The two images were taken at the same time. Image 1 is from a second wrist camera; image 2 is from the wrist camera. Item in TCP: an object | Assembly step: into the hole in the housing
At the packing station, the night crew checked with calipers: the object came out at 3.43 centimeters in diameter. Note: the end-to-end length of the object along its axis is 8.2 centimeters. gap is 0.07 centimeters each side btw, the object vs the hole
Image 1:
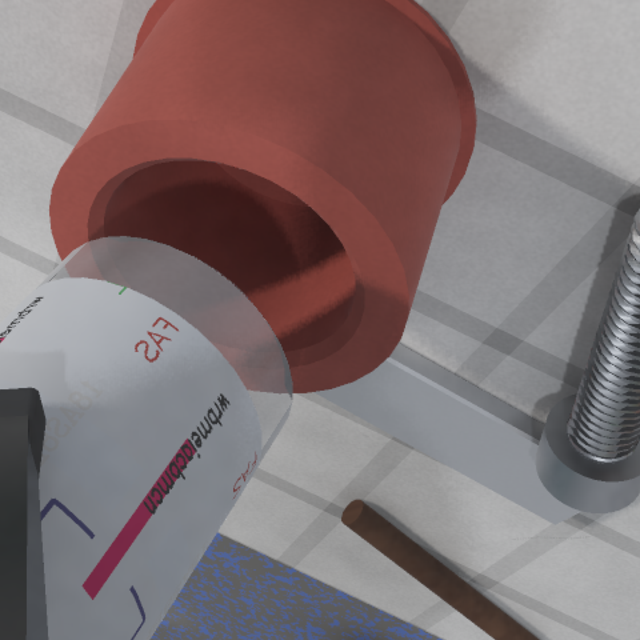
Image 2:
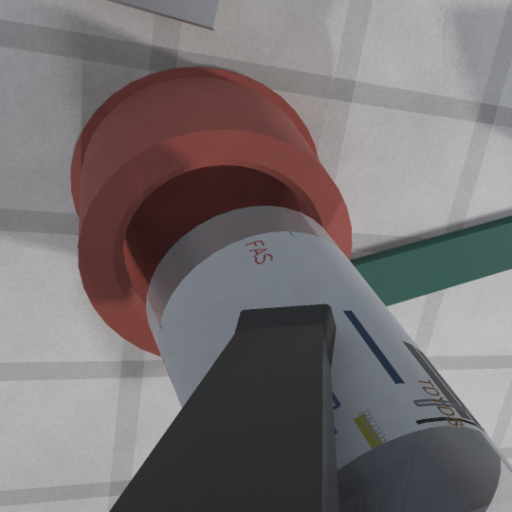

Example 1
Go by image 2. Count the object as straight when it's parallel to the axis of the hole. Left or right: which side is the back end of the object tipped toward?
Right

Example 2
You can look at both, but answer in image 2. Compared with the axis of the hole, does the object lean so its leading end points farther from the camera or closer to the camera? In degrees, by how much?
8° closer
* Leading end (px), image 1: (175, 341)
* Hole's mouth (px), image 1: (221, 273)
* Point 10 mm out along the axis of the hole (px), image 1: (196, 328)
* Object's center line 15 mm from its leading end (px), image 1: (112, 420)
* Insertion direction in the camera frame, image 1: [0.33, -0.73, 0.60]
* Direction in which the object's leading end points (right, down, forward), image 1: [0.47, -0.60, 0.65]
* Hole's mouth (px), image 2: (225, 255)
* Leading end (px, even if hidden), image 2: (245, 284)
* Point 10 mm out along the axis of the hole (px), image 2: (233, 280)
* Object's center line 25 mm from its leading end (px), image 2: (297, 373)
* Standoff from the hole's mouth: 13 mm
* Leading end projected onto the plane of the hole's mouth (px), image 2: (234, 252)
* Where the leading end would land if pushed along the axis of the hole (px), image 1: (209, 271)

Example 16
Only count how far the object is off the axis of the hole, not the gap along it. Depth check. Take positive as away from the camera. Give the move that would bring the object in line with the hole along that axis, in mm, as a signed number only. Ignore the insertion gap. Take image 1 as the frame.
-1

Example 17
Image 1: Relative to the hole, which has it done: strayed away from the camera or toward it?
away
